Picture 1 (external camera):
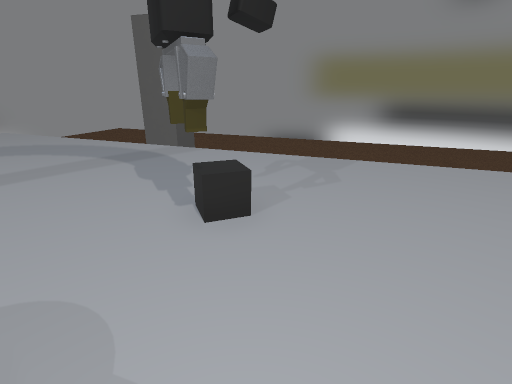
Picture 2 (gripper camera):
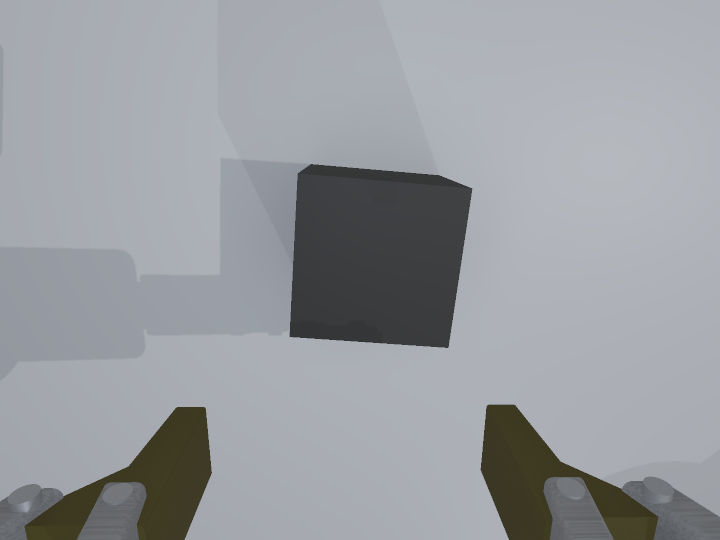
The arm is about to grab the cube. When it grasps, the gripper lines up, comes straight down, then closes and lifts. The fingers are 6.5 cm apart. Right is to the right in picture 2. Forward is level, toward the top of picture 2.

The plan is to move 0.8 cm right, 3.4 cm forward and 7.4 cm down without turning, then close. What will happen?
It's held firmly, and lifts cleanly.
